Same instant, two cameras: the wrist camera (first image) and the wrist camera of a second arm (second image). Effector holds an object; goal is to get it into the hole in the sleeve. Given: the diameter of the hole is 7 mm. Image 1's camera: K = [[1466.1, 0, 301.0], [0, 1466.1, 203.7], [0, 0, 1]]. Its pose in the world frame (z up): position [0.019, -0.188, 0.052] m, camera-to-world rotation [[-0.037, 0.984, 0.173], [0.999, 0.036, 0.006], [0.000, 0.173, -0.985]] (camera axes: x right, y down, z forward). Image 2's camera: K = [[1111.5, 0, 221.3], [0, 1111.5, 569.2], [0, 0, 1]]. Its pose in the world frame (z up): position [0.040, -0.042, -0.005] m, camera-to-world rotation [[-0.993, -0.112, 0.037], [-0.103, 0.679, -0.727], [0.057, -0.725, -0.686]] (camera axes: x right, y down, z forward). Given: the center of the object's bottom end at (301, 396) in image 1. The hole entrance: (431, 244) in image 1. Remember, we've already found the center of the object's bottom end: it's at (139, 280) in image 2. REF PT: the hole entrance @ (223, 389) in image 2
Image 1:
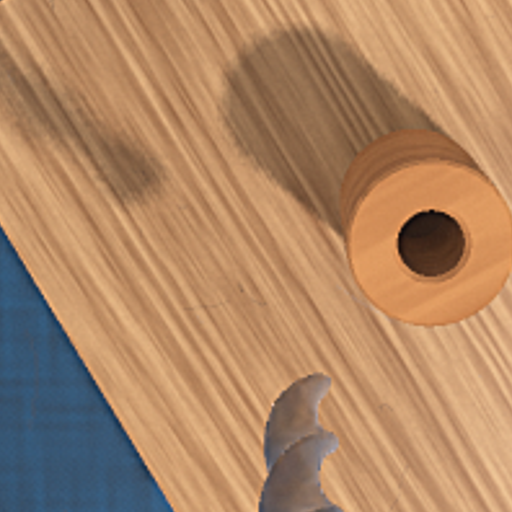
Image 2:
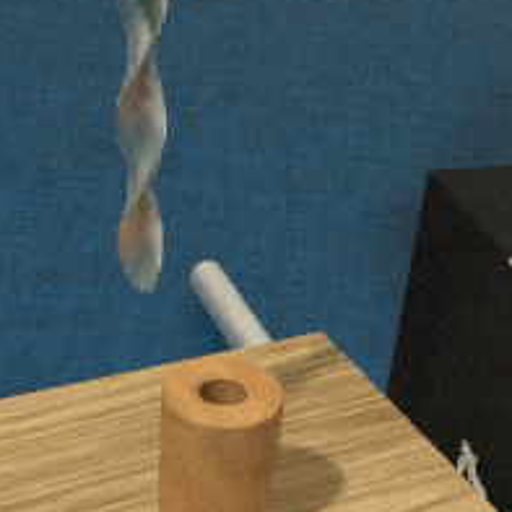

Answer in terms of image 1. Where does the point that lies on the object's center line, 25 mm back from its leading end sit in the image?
(301, 489)
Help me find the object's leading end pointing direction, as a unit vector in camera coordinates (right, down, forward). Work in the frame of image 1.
[0.00, -0.17, 0.98]
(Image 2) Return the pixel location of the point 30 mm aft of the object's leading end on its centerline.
(141, 66)
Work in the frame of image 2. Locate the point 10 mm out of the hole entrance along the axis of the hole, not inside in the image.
(227, 327)
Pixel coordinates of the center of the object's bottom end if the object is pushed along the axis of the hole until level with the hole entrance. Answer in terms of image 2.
(139, 331)
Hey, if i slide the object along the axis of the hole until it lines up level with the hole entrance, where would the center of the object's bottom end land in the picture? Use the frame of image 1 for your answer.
(301, 371)
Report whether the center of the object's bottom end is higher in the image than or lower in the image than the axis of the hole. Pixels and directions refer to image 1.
lower
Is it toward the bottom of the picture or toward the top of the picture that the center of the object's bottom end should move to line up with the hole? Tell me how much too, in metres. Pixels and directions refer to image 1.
up, 0.0135 m
